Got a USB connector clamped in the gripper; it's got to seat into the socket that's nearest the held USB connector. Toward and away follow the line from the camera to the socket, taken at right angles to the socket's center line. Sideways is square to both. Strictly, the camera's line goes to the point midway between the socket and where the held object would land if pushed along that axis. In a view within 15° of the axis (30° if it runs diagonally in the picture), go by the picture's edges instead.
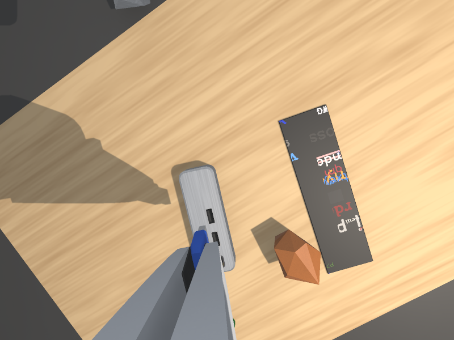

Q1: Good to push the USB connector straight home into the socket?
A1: Not yet. Tilt the USB connector's rear end 5° to the left, pivoting on its tip. Move the USB connector 0.7 mm to the left and 0.5 mm away from the viewer. Then push it straight in.
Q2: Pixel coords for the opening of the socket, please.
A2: [210, 216]
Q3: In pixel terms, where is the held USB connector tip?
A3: [204, 234]
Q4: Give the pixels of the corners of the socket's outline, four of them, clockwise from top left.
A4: [205, 209], [211, 208], [214, 222], [209, 223]
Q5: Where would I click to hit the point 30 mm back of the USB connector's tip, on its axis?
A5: [199, 257]
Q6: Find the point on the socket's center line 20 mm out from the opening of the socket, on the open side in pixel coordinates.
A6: [206, 224]
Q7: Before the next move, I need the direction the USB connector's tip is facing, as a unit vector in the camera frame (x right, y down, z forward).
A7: [-0.01, -0.17, 0.99]
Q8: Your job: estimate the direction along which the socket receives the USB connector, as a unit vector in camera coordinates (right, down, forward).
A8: [0.06, -0.13, 0.99]
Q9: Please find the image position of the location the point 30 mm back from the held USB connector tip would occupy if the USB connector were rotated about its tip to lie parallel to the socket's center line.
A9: [195, 254]
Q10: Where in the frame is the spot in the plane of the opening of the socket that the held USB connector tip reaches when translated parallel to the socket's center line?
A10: [211, 216]
